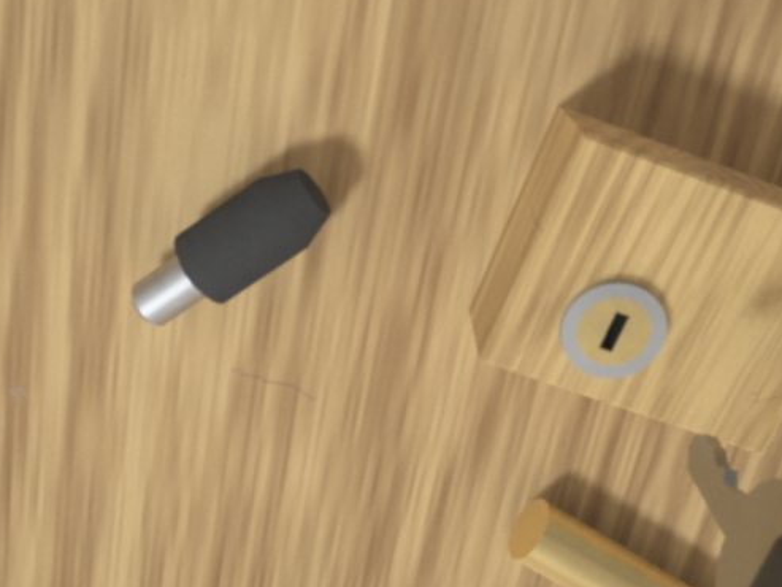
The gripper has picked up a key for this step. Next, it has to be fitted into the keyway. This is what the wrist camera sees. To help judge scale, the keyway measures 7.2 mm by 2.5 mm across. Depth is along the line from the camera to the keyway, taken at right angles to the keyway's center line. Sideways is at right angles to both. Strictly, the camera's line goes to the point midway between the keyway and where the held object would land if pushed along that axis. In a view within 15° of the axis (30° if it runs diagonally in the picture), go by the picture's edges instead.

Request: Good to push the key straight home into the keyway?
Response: Not yet. Swing the key's back end 3° farther from the camera, pivoting on its tip. Twist it 2° clockwise, as seen from its back end. Shift the key 2.7 mm left and 11.3 mm closer to the camera. Then push it straight in.
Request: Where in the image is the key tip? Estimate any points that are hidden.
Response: [696, 443]
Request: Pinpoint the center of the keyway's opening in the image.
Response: [613, 332]
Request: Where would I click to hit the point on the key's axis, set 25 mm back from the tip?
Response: [758, 544]
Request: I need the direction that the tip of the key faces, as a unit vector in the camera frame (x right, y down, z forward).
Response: [0.02, -0.31, 0.95]
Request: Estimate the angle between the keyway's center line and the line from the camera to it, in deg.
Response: 29°
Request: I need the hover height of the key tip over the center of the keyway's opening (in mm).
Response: 21.6 mm
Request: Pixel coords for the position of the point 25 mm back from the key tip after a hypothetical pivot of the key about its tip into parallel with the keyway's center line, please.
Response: [760, 551]
